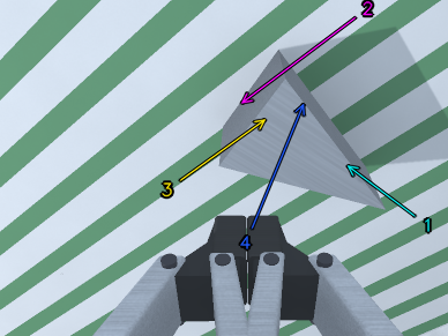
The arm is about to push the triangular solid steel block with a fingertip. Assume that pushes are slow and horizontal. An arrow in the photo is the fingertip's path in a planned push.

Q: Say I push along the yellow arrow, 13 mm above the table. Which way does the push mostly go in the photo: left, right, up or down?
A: right

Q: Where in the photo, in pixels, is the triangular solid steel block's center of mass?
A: (294, 135)

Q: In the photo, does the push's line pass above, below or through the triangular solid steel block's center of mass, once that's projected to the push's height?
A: Above it

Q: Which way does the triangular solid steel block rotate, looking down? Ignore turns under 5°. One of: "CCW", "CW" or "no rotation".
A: CW
